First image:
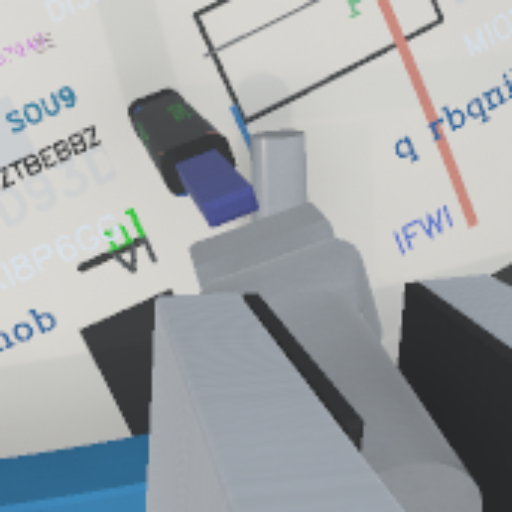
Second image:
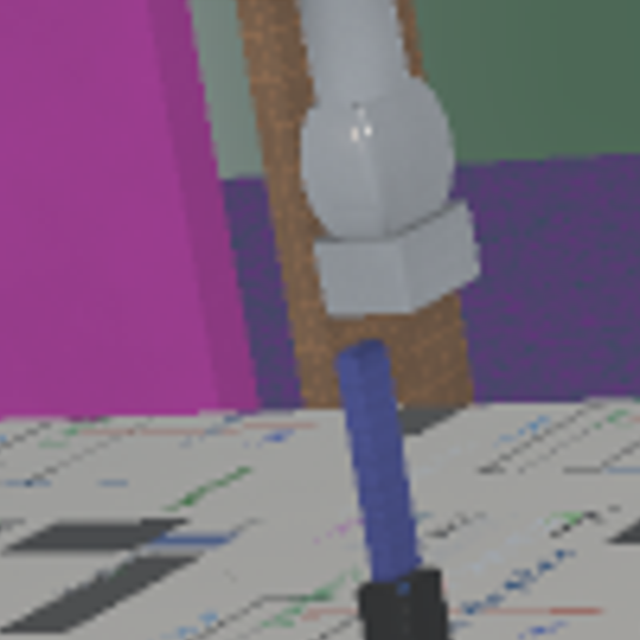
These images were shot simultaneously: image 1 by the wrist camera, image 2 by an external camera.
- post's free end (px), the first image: (232, 208)
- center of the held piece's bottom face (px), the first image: (265, 269)
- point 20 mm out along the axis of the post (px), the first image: (260, 243)
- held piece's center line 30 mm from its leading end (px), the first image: (305, 345)
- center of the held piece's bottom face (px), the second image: (404, 295)
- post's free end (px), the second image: (359, 345)
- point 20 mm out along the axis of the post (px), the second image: (336, 204)
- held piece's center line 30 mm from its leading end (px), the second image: (362, 83)
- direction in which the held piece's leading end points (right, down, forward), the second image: [0.18, 0.88, 0.45]
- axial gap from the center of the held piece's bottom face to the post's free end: 6.7 mm
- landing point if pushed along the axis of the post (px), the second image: (412, 342)
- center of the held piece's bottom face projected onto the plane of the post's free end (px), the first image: (256, 257)
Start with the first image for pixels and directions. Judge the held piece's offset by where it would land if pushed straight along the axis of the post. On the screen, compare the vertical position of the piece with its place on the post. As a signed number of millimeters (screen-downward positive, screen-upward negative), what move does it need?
-7.6 mm
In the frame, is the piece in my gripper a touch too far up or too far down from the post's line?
down
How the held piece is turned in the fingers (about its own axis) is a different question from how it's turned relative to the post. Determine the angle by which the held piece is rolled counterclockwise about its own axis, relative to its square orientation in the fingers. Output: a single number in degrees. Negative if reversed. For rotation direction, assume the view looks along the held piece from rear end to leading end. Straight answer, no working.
20
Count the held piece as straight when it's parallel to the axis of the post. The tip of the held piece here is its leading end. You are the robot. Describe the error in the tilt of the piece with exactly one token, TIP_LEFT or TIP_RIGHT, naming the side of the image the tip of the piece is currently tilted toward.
TIP_RIGHT
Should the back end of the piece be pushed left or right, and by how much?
Right, 3°
